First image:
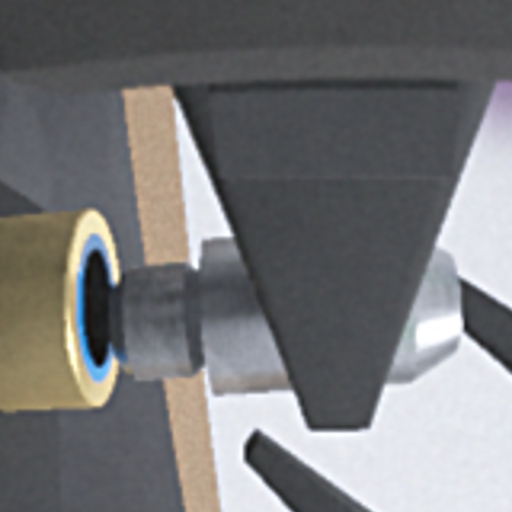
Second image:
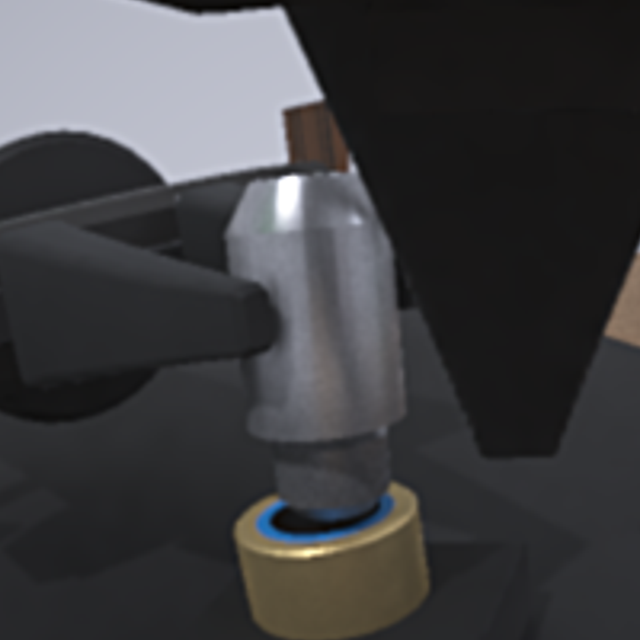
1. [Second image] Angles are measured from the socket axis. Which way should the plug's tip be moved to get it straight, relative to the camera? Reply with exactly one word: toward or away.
away
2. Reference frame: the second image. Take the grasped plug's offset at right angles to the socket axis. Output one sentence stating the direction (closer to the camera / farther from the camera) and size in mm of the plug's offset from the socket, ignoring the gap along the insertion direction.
The plug is 3.7 mm closer to the camera.
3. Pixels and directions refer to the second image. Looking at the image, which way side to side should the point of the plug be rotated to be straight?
Right
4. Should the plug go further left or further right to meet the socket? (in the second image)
left
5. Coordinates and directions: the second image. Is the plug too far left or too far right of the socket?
right
